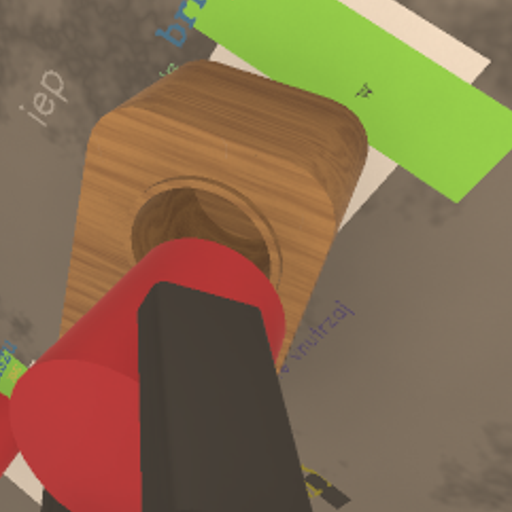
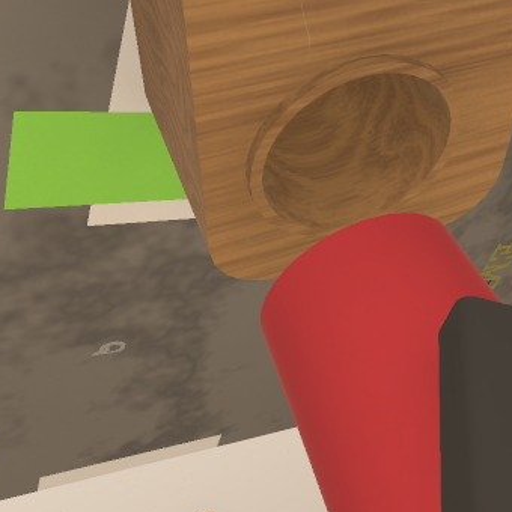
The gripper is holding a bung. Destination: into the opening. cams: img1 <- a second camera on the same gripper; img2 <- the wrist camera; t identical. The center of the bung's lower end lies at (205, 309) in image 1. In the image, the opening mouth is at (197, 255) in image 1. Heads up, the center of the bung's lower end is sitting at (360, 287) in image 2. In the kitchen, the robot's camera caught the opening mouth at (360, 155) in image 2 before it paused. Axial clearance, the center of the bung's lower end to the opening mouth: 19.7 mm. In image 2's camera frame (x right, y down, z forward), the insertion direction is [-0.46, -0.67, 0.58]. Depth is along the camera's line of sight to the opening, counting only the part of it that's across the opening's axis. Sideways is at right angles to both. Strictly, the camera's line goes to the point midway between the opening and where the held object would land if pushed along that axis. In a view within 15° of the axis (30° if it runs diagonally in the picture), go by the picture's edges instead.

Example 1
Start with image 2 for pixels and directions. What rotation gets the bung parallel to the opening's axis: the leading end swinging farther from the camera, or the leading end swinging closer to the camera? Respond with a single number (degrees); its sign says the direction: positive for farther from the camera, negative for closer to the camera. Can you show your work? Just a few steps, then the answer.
Leading end at (360, 287)
20 mm back along its center line: (427, 411)
If it were straight, that would be at (427, 411)
The difference has a component of 0.0 px farther from the camera
At about 3.15 px/mm, that's 0.0 / 3.15 = 0.0 mm
Its tail end leans asin(0.0 / 20) = 0° that way
Final answer: 0

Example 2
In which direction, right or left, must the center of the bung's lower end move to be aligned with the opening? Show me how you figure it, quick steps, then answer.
Leading end at (360, 287), opening at (360, 155)
Gap along the axis ≈ 19.7 mm
Pushed straight in, it lands at (307, 189)
Its miss has a component of 62.6 px left
Scale that way ≈ 6.67 px/mm
Offset = 62.6 / 6.67 = 9.4 mm
Final answer: Right

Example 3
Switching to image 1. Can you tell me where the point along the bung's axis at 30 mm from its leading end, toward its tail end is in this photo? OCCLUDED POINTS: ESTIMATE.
(128, 428)

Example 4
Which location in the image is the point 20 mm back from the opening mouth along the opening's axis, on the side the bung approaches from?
(157, 308)

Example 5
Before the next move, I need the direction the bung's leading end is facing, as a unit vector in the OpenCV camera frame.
[0.45, -0.40, 0.80]

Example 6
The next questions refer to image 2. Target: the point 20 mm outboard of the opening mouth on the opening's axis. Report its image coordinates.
(420, 252)

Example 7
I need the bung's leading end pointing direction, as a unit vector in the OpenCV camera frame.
[-0.46, -0.67, 0.58]

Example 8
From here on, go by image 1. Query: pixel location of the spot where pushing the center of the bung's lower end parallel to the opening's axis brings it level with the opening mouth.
(240, 255)
